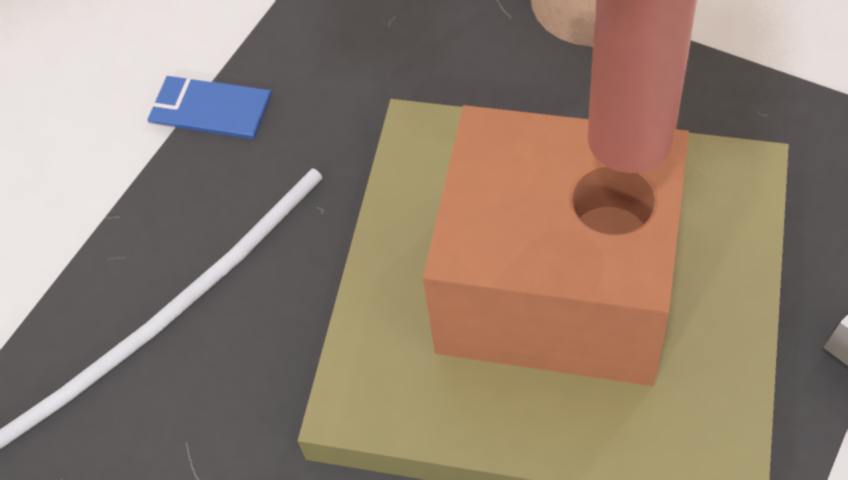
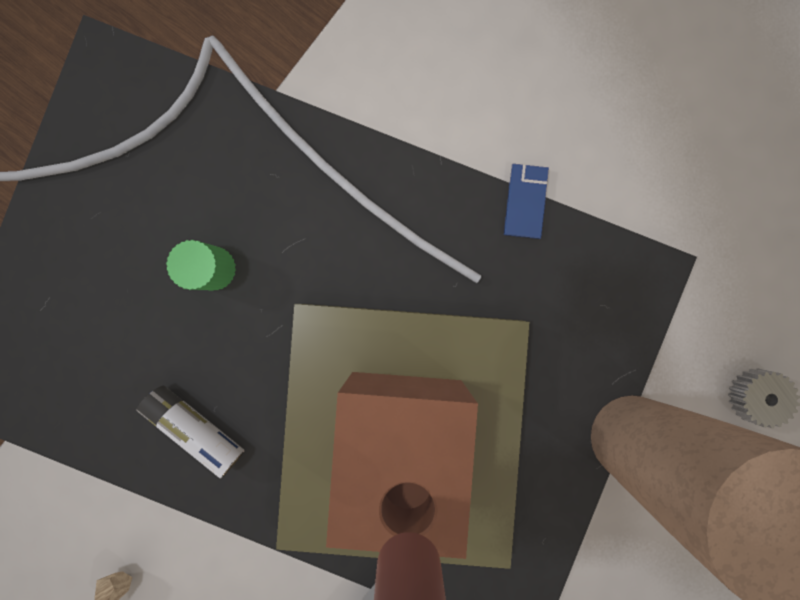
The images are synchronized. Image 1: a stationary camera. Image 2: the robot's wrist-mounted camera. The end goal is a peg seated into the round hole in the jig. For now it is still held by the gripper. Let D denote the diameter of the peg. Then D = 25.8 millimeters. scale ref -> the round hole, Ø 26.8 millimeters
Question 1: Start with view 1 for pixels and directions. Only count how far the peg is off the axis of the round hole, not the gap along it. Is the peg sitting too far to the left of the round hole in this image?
No
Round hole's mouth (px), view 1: (613, 197)
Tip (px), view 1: (630, 137)
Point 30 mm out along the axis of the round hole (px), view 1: (619, 143)
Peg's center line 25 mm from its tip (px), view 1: (636, 85)
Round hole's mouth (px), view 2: (408, 510)
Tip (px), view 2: (408, 563)
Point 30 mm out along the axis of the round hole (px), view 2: (408, 550)
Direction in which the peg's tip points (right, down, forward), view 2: [0.01, 0.00, 1.00]
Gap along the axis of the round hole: 33.3 mm
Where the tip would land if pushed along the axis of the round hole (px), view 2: (408, 517)
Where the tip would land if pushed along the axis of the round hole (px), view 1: (623, 198)
